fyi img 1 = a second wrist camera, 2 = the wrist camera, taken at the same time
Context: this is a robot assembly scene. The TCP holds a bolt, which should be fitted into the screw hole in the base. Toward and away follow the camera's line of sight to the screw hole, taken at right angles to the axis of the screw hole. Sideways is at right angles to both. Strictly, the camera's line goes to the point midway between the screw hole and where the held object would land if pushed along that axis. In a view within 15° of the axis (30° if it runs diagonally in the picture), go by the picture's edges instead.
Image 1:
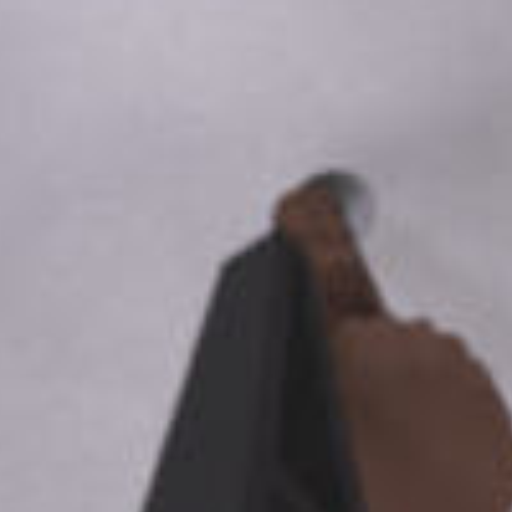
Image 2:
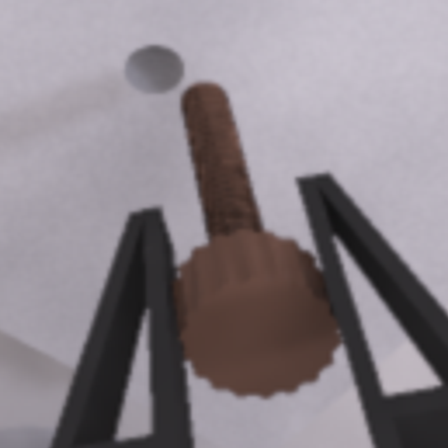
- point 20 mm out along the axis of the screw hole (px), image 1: [417, 370]
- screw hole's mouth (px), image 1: [333, 212]
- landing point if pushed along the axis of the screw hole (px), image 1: [284, 172]
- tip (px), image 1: [306, 218]
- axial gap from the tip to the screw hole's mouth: 7.0 mm
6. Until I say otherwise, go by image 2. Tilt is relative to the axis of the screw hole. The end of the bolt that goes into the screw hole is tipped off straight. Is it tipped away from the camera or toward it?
away
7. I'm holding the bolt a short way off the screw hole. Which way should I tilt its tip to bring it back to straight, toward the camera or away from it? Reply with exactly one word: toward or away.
toward
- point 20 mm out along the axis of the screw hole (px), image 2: [174, 220]
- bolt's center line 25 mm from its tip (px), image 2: [255, 317]
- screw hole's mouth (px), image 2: [154, 70]
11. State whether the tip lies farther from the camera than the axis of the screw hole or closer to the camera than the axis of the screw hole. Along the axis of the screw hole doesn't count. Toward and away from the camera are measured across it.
closer
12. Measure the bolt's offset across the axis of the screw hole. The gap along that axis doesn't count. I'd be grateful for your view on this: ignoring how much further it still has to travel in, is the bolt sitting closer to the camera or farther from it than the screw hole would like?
closer
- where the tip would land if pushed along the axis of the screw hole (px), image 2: [195, 54]
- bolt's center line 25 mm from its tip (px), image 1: [398, 450]
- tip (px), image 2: [204, 100]
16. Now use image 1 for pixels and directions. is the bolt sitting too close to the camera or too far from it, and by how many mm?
too close to the camera, 4.4 mm
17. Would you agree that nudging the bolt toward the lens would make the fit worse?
Yes
